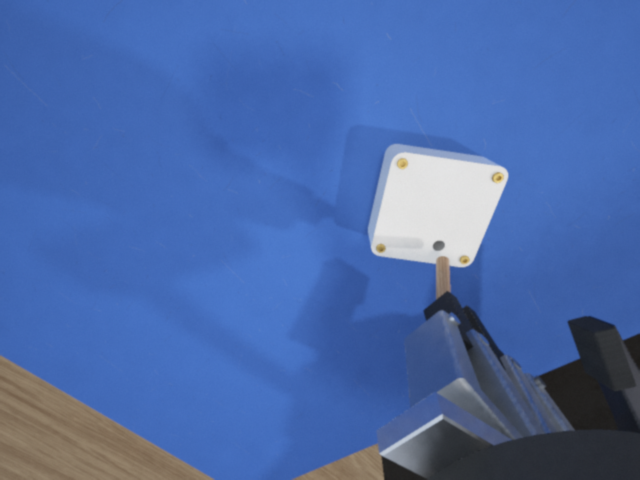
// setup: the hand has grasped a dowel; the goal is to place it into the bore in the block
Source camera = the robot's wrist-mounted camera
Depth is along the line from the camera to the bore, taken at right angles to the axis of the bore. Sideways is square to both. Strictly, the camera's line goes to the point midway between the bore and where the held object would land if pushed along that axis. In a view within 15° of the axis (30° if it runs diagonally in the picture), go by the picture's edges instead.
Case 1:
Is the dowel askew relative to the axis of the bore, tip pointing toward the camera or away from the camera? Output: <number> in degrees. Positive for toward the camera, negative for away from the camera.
+7
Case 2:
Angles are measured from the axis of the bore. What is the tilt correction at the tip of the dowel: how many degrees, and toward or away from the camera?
7° away from the camera
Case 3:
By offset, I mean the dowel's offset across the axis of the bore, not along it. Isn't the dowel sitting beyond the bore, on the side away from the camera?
Yes
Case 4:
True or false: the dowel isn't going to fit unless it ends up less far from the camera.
True
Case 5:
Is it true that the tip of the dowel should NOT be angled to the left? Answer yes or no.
no
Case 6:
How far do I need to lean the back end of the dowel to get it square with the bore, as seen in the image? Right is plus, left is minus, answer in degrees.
20°
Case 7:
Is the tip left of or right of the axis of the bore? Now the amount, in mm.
Left, 2 mm
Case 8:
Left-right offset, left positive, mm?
2 mm
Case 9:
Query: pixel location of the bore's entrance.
x=438, y=245
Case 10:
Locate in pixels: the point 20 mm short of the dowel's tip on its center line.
x=443, y=288
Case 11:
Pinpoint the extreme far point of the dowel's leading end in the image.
x=445, y=263
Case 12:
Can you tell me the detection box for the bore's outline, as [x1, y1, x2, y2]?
[432, 240, 445, 251]
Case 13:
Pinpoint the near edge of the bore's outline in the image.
x=436, y=241
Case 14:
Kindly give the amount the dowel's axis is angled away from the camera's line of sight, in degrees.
46 deg
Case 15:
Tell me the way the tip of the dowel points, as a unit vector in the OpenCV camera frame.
[0.25, -0.68, 0.69]
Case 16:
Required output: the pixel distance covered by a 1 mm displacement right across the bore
1.8
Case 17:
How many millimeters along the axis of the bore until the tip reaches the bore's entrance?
11 mm
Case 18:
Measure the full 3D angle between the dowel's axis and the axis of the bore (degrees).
21 deg
